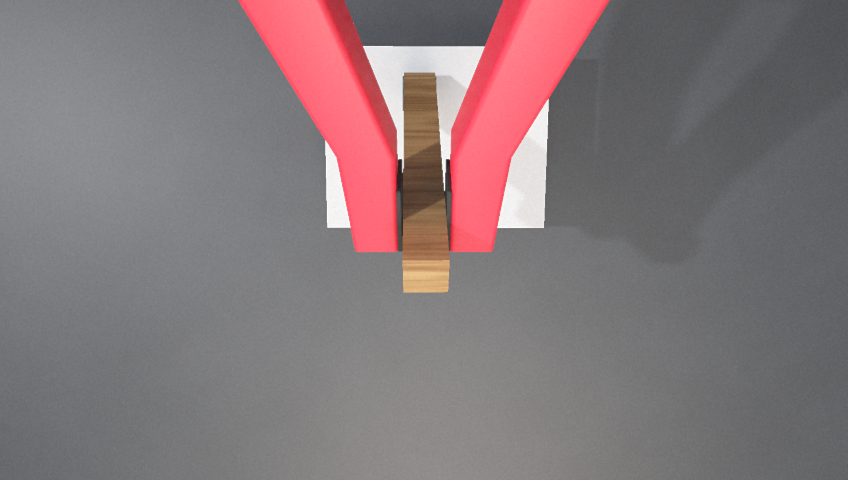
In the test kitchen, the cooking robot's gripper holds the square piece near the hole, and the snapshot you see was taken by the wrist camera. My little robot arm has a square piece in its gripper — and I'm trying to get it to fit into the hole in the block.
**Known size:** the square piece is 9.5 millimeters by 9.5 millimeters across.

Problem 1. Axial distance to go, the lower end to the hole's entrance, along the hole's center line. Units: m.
Hard to tell from nearly end-on: roughly 0.0000 to 0.0100 m. A look from the side would settle it.

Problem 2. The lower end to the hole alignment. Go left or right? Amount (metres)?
0.0000 m

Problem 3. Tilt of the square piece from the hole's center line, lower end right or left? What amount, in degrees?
Left, 1°

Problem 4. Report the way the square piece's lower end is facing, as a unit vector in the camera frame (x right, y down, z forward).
[-0.02, -0.67, 0.74]

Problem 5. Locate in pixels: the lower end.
(419, 86)

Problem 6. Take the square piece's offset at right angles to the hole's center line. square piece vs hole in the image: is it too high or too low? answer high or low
high

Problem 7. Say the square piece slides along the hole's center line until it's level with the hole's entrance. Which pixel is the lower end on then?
(419, 87)

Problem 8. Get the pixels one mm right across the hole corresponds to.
3.2

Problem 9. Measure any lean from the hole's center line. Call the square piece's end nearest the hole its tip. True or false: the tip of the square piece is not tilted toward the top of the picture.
False

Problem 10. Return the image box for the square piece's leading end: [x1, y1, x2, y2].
[403, 72, 435, 100]

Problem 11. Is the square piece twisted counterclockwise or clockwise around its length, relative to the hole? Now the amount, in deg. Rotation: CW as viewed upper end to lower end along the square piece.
0°

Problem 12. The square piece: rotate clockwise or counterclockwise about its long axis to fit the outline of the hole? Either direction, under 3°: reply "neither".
neither

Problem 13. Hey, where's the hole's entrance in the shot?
(419, 93)

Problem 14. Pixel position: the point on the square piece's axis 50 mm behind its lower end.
(422, 184)

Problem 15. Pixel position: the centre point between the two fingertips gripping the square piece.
(423, 233)
